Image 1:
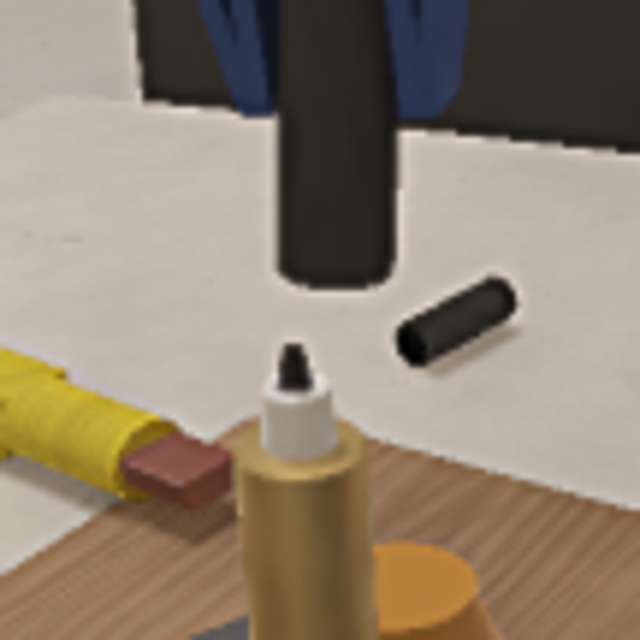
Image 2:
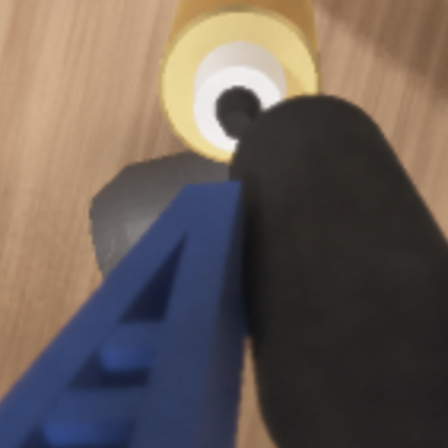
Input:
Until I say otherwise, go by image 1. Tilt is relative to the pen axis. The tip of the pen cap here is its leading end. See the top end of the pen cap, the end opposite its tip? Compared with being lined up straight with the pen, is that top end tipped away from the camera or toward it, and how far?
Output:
Away from the camera, 2 degrees.
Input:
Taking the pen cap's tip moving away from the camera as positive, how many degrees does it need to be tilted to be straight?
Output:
2°
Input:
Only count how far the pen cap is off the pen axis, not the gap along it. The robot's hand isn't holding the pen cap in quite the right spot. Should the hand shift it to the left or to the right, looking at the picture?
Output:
It should shift it to the left.
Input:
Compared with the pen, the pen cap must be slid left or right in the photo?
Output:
Left
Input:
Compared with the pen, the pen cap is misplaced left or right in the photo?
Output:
Right
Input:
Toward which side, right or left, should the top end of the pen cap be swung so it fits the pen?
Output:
left
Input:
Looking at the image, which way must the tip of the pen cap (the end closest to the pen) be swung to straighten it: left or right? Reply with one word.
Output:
right
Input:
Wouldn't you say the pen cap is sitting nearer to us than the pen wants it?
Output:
Yes
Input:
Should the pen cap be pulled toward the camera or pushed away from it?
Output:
pushed
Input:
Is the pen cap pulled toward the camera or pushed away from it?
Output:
pulled
